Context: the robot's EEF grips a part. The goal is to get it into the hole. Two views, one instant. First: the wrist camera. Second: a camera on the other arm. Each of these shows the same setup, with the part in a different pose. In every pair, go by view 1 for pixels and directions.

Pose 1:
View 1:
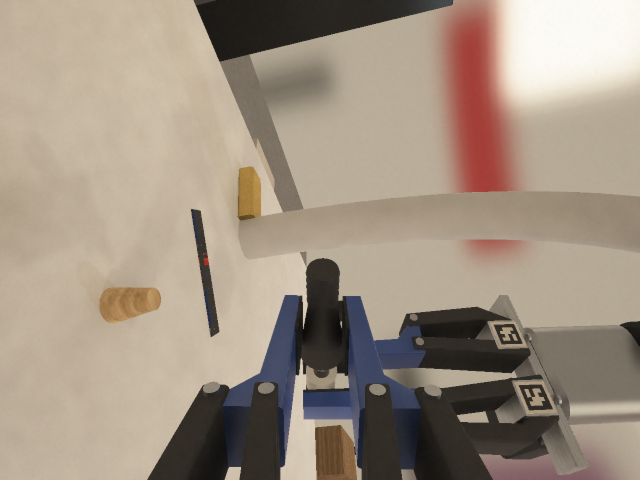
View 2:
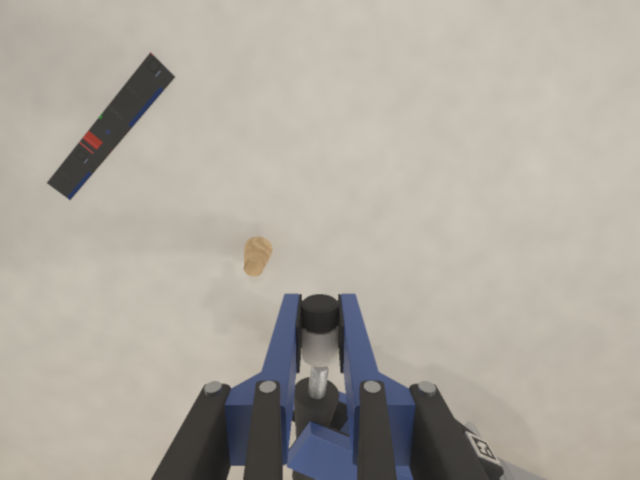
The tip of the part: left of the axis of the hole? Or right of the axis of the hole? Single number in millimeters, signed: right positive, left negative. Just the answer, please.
0.0
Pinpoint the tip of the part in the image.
(321, 365)

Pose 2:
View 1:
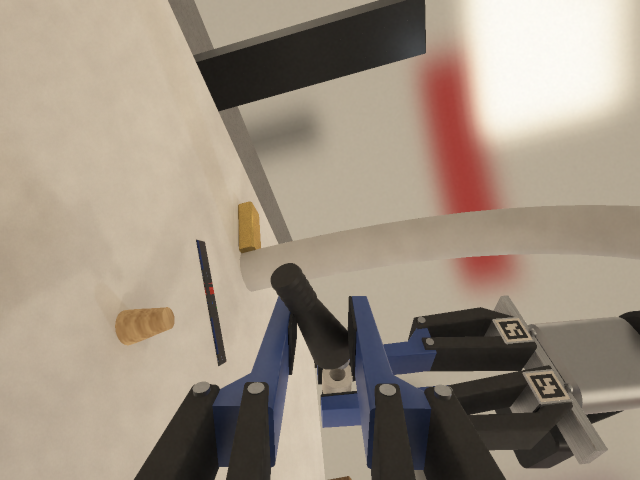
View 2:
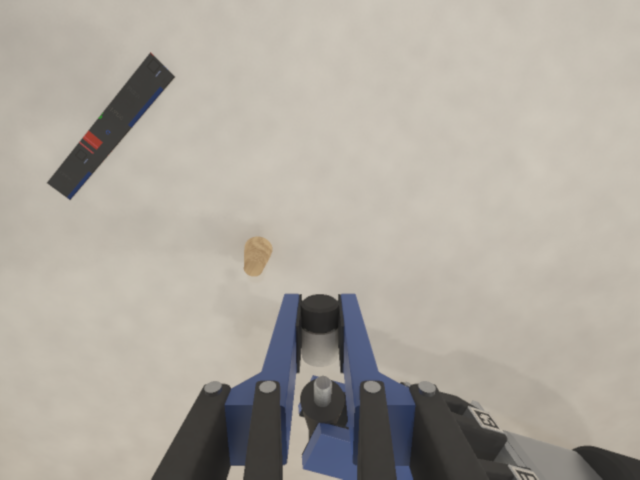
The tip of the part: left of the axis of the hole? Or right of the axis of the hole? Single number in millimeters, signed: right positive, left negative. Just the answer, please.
2.2
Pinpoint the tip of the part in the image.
(342, 362)

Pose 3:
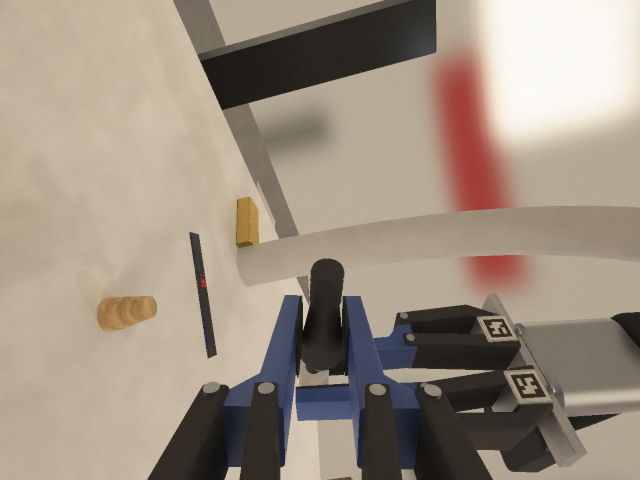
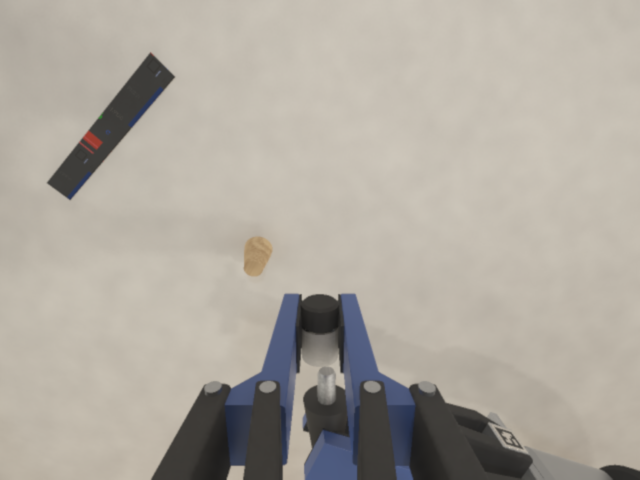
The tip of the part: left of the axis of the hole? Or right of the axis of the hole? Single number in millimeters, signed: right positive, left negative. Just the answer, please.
3.3
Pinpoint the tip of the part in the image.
(319, 365)

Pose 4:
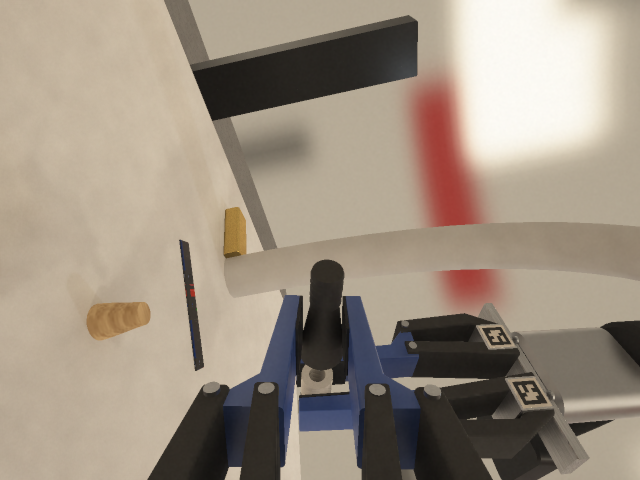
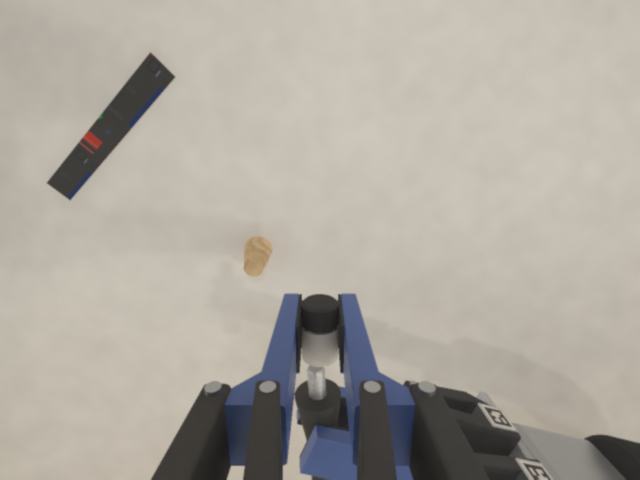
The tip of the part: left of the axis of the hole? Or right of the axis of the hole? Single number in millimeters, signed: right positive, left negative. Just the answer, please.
0.9
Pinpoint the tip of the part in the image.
(320, 364)

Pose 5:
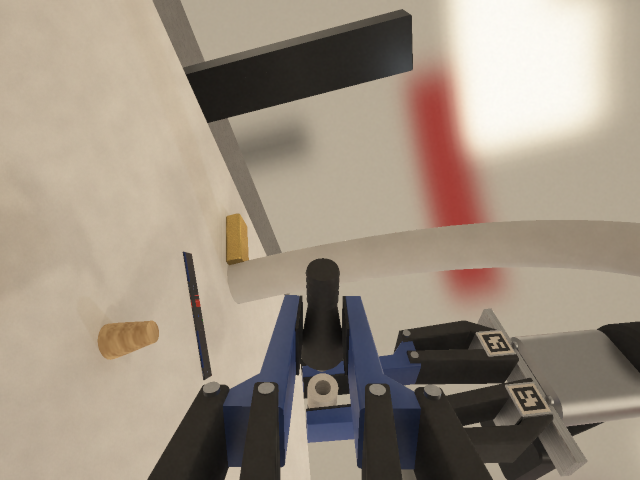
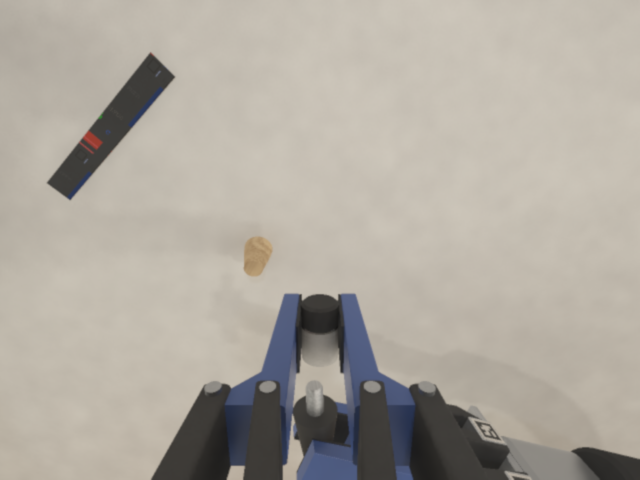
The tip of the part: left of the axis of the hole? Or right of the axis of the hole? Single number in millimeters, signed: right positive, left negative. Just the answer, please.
-1.1
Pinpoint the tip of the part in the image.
(321, 365)
